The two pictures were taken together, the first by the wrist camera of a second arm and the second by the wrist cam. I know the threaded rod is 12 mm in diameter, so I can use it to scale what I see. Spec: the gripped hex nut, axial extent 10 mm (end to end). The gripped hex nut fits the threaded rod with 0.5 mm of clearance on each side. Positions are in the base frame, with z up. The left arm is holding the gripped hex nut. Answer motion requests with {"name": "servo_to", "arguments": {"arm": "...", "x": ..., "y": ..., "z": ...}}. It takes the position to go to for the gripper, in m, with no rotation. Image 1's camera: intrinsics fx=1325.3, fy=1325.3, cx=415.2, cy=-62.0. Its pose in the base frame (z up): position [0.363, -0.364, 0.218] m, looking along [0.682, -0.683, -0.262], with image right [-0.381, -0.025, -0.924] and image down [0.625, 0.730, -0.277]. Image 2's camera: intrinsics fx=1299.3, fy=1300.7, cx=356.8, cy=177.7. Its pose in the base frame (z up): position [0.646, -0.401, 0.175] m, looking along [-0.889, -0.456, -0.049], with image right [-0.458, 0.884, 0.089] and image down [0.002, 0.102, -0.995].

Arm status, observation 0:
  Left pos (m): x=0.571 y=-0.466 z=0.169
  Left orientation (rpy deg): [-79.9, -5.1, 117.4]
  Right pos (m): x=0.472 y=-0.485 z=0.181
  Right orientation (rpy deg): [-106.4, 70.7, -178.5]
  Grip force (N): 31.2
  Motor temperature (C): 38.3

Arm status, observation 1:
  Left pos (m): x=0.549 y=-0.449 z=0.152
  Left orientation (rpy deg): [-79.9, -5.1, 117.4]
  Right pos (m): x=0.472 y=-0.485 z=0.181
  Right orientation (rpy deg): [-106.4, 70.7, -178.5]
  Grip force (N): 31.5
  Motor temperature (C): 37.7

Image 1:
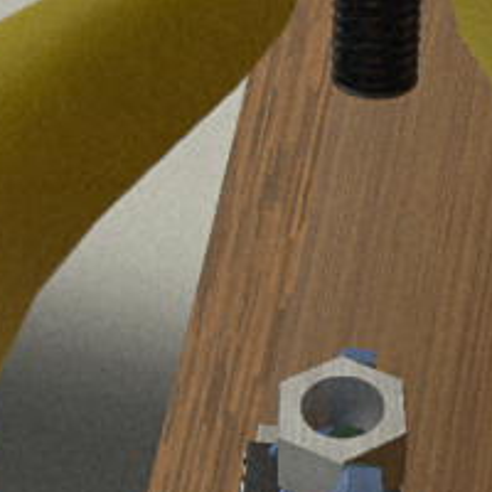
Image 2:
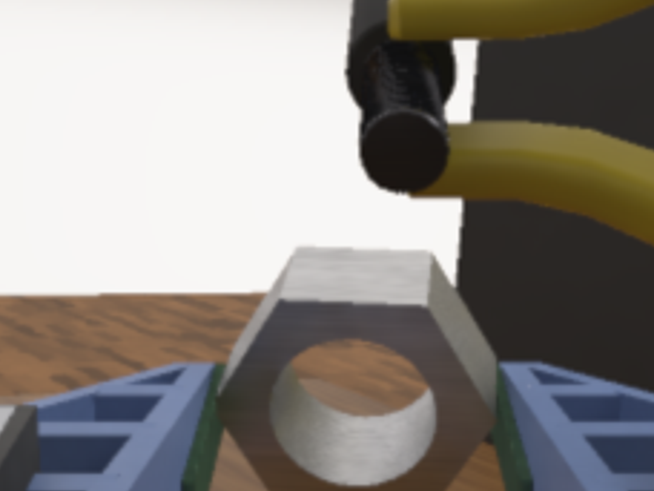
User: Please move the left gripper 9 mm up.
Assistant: {"name": "servo_to", "arguments": {"arm": "left", "x": 0.549, "y": -0.449, "z": 0.161}}
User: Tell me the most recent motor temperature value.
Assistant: 37.7 C
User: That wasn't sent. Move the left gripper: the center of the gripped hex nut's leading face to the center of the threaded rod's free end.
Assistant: {"name": "servo_to", "arguments": {"arm": "left", "x": 0.498, "y": -0.471, "z": 0.167}}
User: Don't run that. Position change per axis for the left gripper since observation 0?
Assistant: x=-0.022 y=0.017 z=-0.017
